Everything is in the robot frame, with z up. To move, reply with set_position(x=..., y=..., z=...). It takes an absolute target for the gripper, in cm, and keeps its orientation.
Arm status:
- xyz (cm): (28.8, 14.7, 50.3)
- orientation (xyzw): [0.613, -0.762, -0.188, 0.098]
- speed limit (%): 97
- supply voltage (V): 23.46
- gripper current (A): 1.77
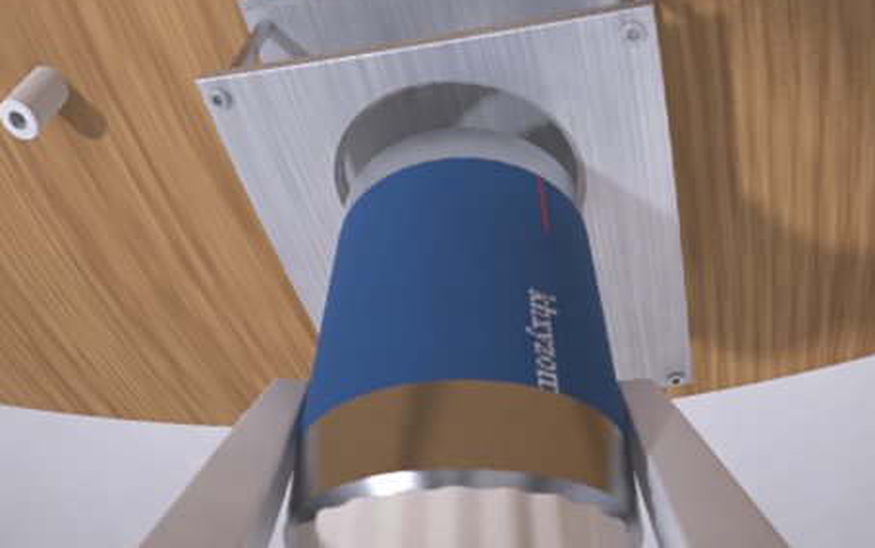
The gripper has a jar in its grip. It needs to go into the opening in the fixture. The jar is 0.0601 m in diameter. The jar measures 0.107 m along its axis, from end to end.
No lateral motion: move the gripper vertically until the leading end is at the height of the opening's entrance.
set_position(x=28.8, y=14.7, z=49.5)
